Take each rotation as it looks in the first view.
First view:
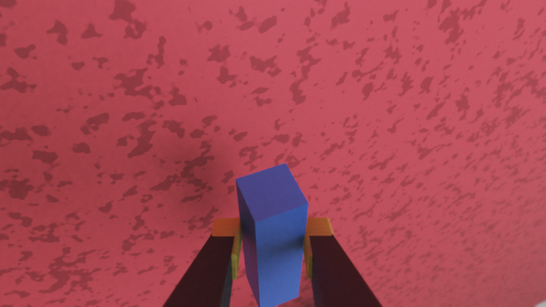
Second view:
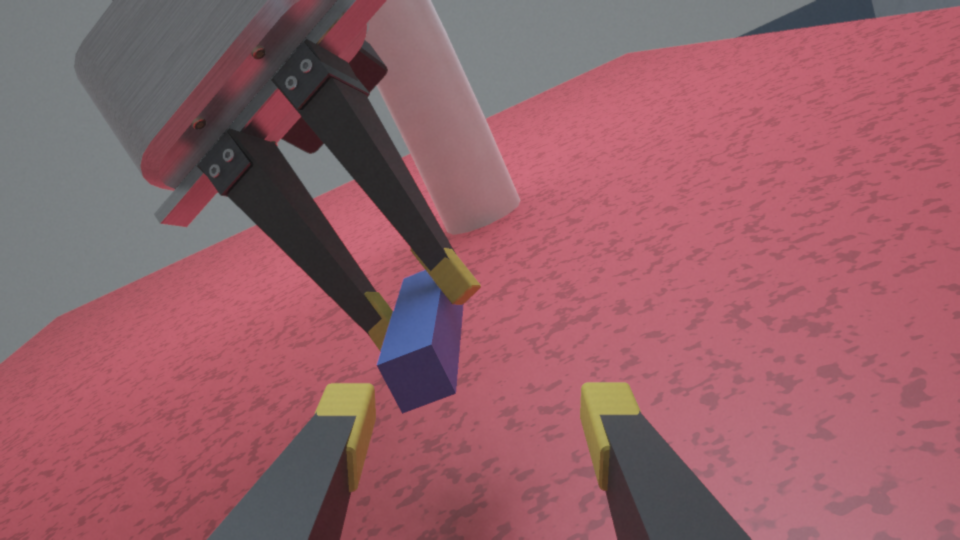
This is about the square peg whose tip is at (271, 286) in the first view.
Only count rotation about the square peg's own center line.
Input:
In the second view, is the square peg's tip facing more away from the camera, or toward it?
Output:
toward
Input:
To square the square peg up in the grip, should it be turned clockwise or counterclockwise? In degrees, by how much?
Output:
22° clockwise
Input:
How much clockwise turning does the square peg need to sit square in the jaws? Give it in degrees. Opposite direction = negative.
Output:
22
